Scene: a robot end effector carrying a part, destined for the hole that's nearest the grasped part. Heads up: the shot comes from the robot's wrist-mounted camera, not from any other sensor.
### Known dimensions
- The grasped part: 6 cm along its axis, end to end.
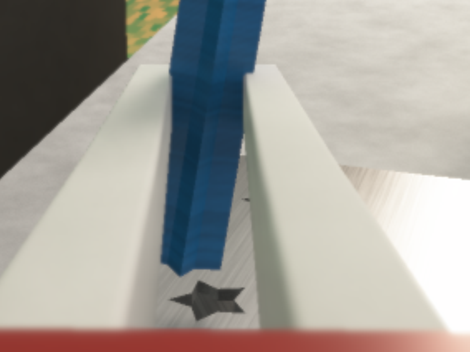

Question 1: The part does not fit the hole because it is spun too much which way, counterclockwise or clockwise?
counterclockwise

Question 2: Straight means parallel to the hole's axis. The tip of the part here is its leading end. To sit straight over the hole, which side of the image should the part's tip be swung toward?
Right

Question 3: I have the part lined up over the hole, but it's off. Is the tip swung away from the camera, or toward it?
Toward the camera.

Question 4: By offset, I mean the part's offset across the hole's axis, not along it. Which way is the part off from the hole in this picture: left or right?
left
